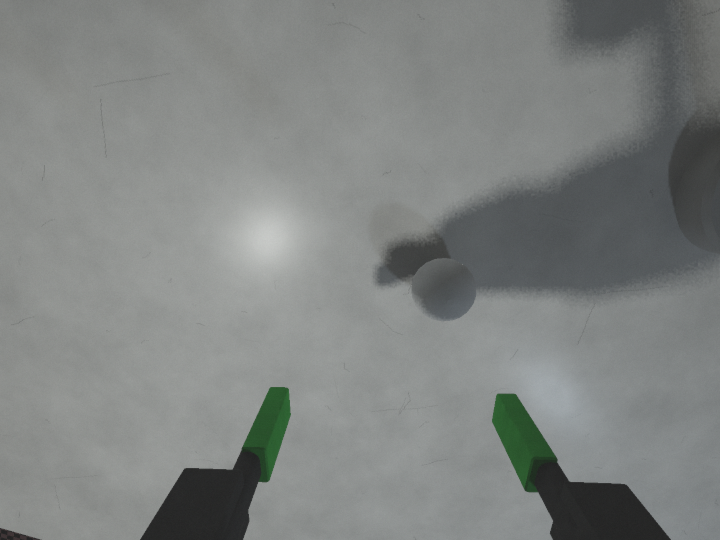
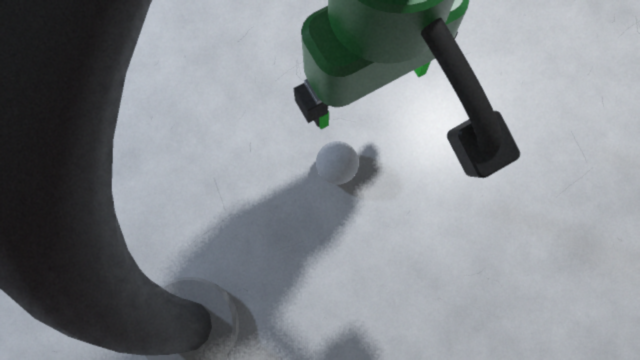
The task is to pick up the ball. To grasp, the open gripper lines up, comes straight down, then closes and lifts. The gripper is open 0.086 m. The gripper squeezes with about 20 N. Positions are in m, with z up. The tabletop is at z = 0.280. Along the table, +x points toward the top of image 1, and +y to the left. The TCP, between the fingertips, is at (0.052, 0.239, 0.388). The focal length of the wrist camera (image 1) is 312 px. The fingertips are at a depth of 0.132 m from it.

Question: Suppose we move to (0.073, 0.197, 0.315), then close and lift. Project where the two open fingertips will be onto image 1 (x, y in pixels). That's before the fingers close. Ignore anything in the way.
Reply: (382, 293) and (522, 296)

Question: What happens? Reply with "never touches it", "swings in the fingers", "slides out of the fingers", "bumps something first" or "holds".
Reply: slides out of the fingers

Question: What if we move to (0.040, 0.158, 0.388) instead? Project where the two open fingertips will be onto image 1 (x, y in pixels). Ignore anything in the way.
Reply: (478, 429) and (684, 435)

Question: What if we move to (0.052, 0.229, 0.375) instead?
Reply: (317, 382) and (504, 387)

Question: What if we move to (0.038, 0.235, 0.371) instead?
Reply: (307, 400) and (483, 405)

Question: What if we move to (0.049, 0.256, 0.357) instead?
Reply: (272, 363) and (436, 367)
